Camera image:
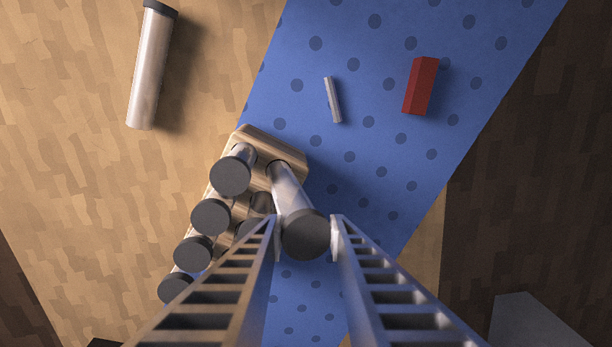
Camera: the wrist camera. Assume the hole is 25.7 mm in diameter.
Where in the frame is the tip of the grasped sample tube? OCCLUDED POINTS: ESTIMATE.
(278, 172)
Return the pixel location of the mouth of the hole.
(278, 171)
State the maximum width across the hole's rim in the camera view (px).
27 px
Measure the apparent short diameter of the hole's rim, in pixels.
25 px
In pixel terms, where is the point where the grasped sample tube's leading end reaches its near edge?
(279, 161)
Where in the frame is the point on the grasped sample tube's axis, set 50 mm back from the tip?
(286, 191)
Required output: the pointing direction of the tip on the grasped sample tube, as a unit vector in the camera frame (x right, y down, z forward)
[-0.23, -0.30, 0.92]
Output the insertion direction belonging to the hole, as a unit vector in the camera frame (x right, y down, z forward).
[-0.08, -0.31, 0.95]
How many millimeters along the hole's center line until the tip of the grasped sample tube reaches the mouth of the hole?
Can't tell exactly from this far: about 0 to 16 mm. A closer look would settle it.
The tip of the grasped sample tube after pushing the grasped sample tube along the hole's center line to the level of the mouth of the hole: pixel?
(278, 170)
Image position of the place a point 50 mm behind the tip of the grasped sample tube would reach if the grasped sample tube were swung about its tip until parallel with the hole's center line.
(276, 191)
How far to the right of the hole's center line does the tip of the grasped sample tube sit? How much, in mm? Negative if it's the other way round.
0
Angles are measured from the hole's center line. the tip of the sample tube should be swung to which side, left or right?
right
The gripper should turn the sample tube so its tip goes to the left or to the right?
So the tip goes to the right.
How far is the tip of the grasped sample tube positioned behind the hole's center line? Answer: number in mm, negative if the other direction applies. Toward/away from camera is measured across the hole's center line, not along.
-1
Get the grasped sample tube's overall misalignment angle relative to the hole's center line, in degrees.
9 degrees
